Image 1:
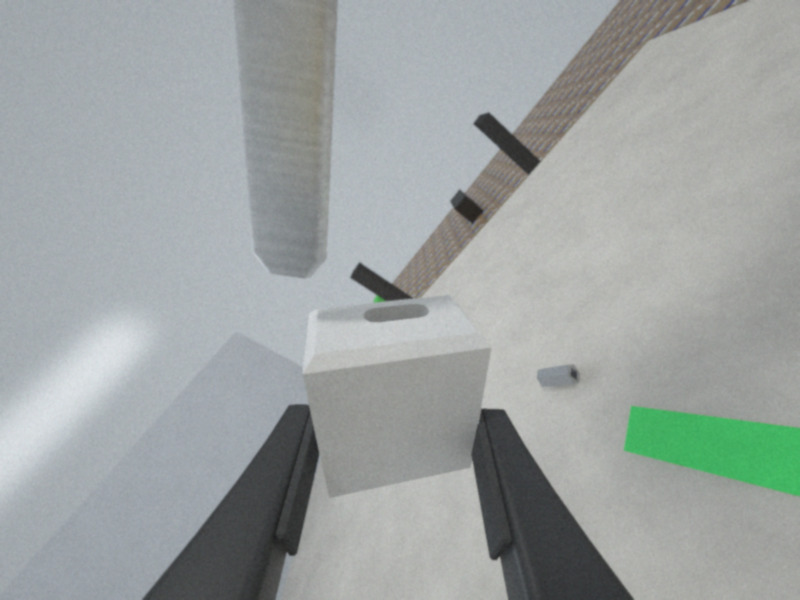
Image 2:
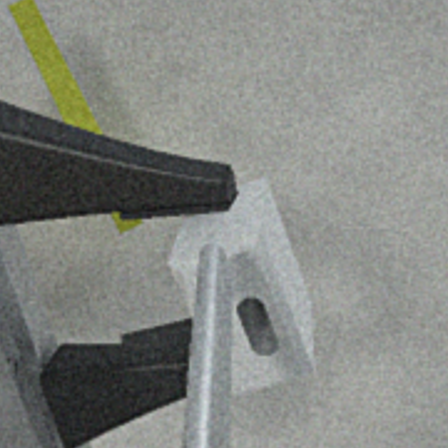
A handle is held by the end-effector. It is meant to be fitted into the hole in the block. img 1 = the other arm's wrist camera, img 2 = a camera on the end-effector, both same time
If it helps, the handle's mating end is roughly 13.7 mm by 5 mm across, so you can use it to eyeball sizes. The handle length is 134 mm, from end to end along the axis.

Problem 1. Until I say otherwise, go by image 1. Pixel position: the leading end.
(290, 273)
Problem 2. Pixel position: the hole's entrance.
(396, 312)
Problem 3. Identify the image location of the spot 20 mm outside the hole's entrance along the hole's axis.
(395, 224)
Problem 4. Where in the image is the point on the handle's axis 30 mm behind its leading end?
(287, 88)
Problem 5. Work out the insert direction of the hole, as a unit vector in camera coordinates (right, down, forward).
[0.01, 0.88, 0.48]
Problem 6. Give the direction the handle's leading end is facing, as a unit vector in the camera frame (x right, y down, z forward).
[-0.15, 0.88, 0.46]
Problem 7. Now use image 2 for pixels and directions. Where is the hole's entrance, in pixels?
(257, 327)
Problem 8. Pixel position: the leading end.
(217, 263)
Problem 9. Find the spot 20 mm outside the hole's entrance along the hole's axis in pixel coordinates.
(254, 372)
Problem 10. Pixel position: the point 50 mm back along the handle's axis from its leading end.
(207, 441)
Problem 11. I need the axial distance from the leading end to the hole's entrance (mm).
11.9 mm
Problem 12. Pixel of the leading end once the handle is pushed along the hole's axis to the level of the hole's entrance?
(221, 242)
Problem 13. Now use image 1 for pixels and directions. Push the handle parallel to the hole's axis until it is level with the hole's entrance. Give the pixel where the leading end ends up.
(300, 324)
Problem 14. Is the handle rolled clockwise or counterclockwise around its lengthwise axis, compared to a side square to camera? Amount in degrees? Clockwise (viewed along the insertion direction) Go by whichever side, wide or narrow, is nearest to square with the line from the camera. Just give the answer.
clockwise, 19 deg
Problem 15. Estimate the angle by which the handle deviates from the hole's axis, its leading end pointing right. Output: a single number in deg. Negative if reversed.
-9
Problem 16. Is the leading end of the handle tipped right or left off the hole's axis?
left
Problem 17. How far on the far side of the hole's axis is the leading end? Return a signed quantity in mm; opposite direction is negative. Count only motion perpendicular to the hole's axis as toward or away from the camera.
-0.4
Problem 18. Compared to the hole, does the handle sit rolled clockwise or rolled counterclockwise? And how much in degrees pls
clockwise, 12 deg
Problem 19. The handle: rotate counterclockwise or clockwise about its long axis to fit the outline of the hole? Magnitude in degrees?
counterclockwise, 12 deg
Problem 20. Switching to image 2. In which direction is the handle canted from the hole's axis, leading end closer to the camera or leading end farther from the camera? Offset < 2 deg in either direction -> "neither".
closer
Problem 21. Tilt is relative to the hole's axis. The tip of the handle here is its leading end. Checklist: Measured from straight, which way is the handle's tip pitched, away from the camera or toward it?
The tip is pitched 9° toward the camera.
